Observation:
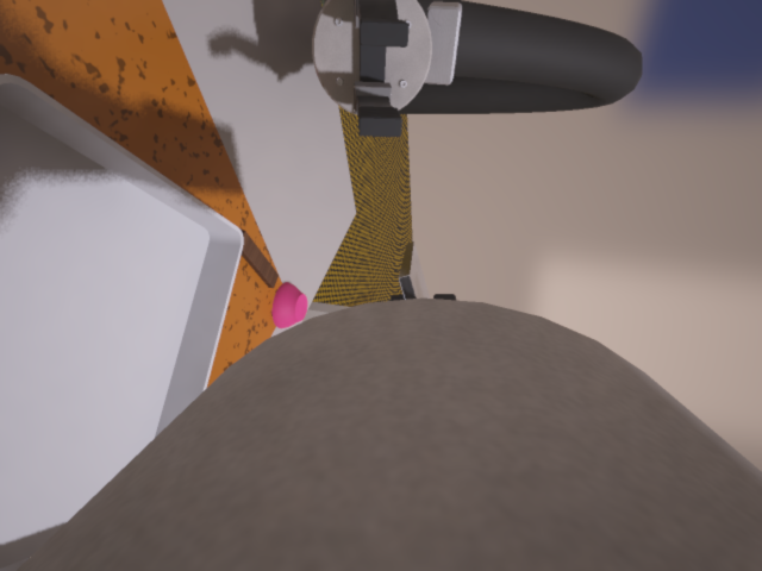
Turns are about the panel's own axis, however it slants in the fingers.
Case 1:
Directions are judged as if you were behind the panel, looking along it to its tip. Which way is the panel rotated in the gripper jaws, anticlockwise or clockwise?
anticlockwise

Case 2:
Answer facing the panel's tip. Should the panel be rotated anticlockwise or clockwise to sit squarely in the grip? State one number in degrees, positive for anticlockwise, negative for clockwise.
14

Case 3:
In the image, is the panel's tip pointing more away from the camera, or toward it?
away

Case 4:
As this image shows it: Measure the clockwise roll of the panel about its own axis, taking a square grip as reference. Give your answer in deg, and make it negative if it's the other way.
-14

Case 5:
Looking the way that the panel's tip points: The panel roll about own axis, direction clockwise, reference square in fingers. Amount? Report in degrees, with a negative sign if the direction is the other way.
-14
